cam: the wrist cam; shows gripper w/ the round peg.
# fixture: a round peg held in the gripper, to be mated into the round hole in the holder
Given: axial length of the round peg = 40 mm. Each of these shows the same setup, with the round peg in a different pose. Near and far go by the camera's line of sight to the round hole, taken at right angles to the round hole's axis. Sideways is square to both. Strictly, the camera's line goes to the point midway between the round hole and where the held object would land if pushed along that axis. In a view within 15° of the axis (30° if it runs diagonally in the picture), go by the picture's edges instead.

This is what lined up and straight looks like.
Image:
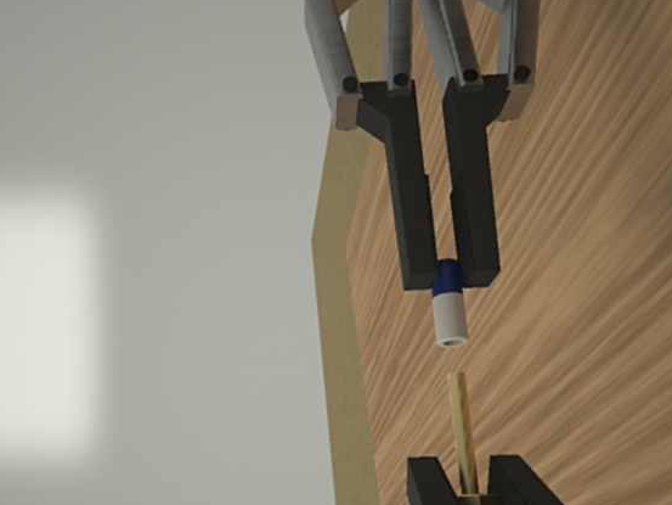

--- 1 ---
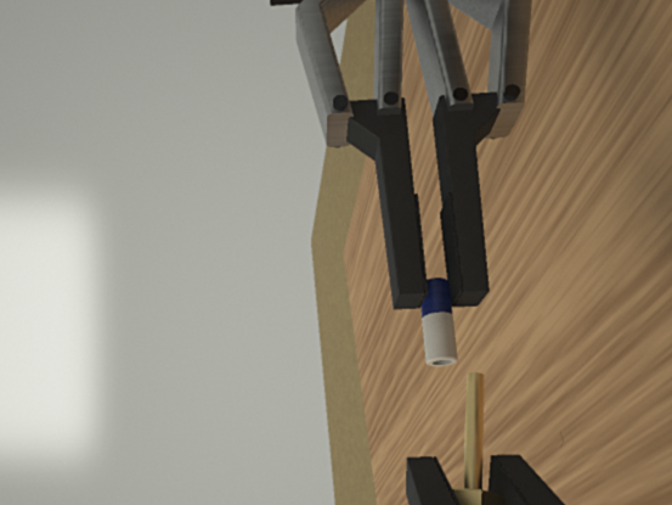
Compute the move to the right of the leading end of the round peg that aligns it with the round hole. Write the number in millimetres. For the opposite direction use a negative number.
-8.4

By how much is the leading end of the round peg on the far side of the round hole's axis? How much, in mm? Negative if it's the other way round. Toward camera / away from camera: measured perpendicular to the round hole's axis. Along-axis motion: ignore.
3.0

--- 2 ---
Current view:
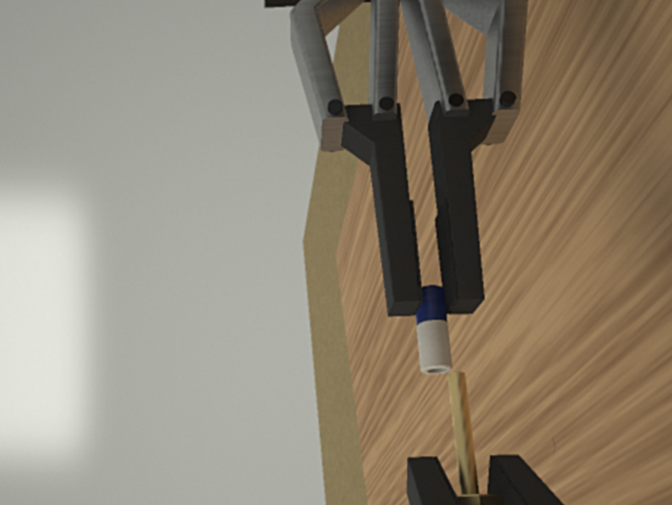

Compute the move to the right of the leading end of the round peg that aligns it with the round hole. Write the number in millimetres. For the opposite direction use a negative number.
-5.0

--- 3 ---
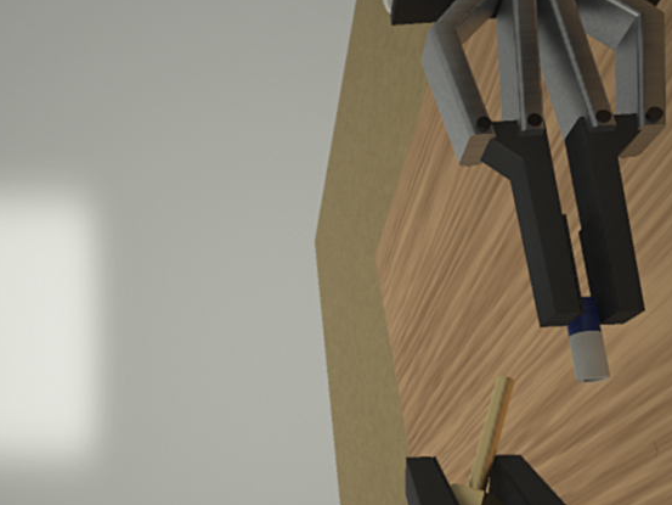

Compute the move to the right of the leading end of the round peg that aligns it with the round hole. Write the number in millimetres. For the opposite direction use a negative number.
21.6

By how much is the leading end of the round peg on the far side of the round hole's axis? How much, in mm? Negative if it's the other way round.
-18.5

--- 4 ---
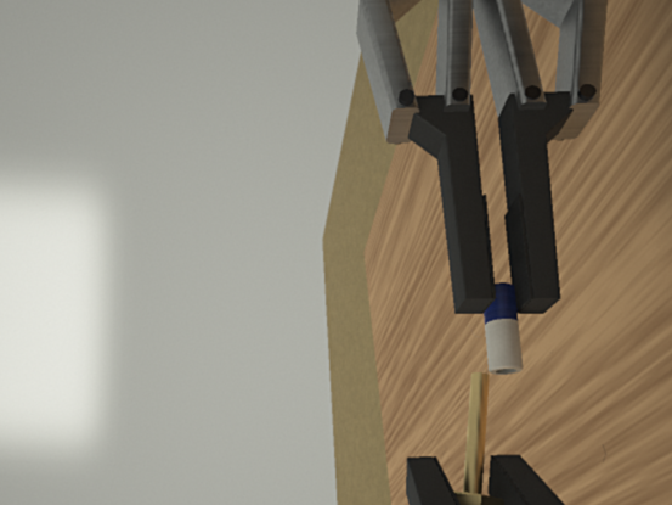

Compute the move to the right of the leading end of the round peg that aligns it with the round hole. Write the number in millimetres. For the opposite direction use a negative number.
6.5

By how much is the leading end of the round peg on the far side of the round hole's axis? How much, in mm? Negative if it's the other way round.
0.2

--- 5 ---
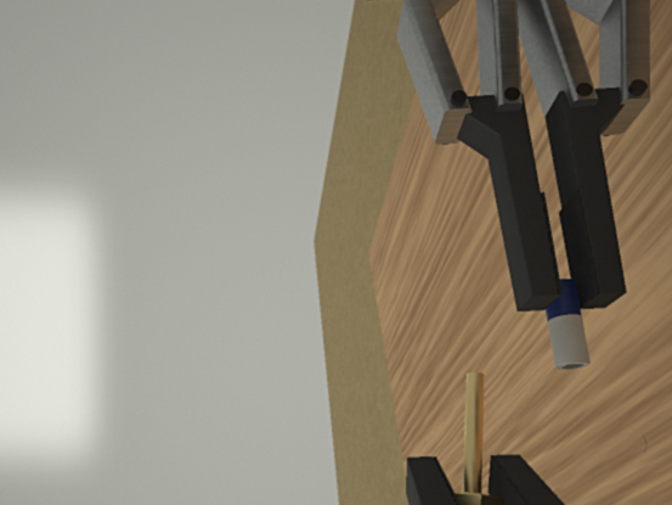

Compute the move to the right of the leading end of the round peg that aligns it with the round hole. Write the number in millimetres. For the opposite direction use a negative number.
24.2
